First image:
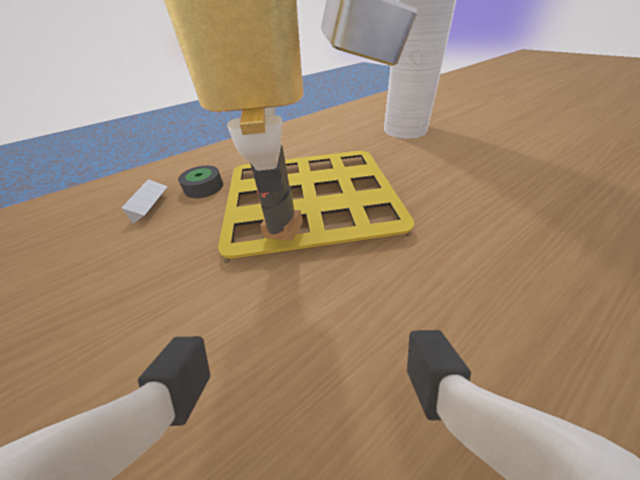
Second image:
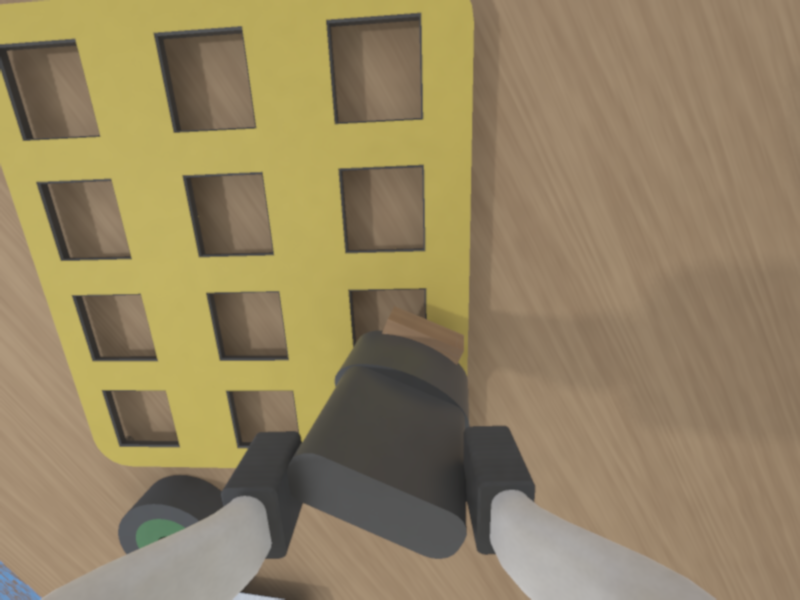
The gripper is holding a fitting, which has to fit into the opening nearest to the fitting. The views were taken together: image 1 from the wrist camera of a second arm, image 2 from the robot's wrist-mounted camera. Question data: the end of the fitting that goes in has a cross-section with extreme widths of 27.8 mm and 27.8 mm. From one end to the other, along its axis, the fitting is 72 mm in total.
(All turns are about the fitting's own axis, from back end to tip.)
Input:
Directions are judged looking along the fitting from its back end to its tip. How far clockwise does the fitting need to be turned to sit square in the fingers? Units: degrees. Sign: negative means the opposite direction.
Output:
-23.1
